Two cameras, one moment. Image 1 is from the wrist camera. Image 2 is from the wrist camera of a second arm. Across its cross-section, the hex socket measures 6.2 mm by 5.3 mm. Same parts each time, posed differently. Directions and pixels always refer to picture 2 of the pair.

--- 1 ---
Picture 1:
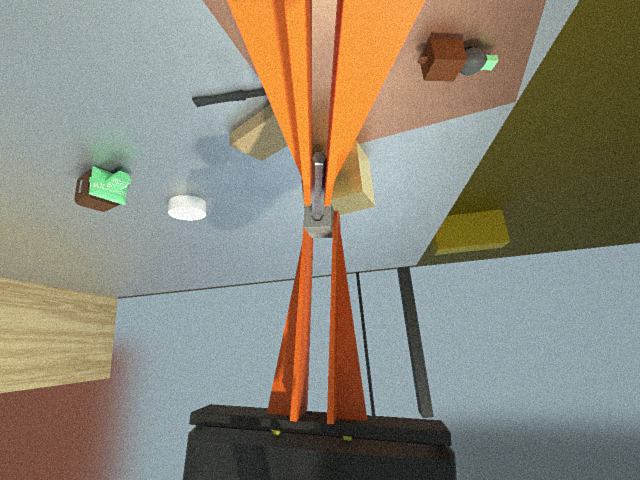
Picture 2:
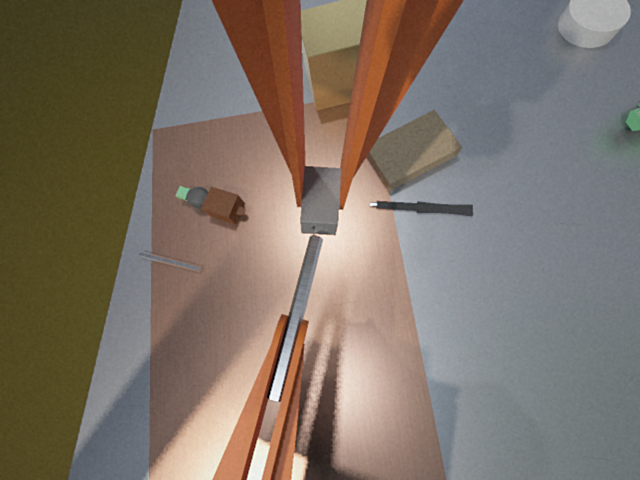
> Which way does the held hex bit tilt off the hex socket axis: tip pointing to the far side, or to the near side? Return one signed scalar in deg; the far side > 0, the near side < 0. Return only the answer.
-3

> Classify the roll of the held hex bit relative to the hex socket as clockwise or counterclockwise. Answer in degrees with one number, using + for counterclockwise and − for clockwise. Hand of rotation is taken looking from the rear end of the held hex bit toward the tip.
0

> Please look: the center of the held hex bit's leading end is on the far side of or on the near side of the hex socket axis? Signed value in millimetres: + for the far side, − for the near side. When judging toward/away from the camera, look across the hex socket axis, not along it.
-1.1

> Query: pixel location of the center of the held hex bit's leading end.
(316, 236)

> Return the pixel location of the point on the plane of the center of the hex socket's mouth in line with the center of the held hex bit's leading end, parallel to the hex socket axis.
(317, 228)

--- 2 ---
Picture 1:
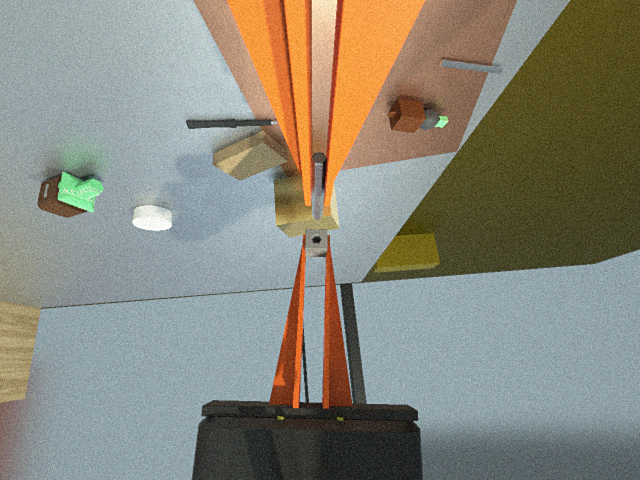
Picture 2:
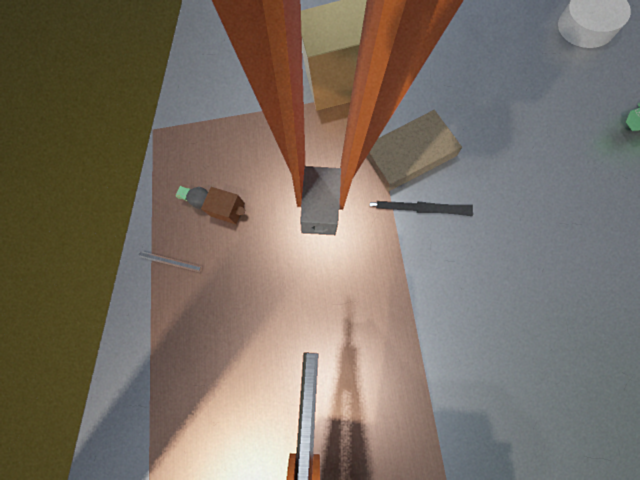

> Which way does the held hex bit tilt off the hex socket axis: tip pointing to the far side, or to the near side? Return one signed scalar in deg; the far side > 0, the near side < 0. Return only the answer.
0

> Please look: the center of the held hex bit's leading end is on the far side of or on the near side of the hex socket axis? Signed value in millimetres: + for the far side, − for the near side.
0.0

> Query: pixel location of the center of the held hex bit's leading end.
(311, 352)

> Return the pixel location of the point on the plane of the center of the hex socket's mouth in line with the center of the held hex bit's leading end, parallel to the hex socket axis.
(318, 229)
